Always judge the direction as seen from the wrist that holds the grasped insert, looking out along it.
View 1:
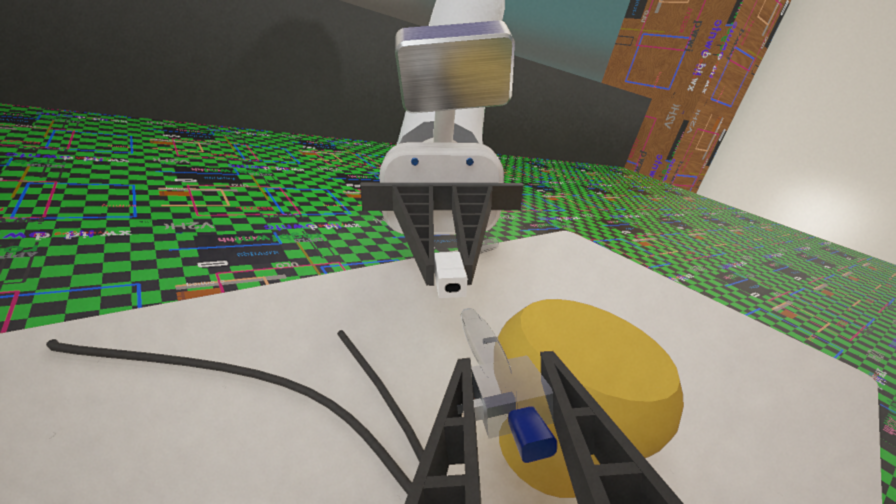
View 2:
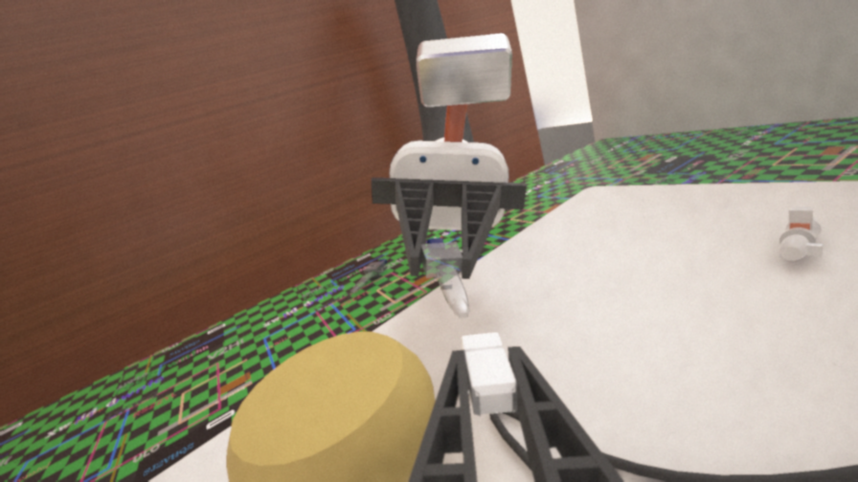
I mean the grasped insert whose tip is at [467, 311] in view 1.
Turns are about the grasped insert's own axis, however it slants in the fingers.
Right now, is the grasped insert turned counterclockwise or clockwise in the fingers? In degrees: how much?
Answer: 1 deg clockwise
